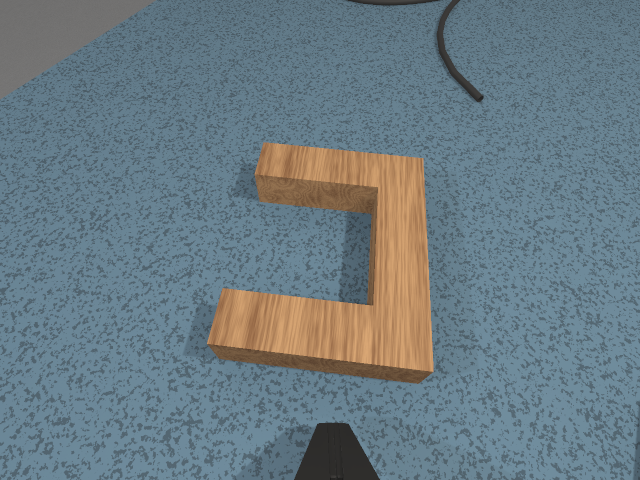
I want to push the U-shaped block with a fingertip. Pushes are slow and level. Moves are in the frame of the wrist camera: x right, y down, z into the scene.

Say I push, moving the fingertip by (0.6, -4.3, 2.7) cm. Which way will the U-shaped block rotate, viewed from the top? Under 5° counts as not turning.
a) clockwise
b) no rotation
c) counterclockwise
b

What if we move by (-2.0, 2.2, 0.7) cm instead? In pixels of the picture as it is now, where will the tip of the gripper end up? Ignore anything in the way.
(288, 467)

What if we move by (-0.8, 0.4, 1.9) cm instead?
(315, 415)
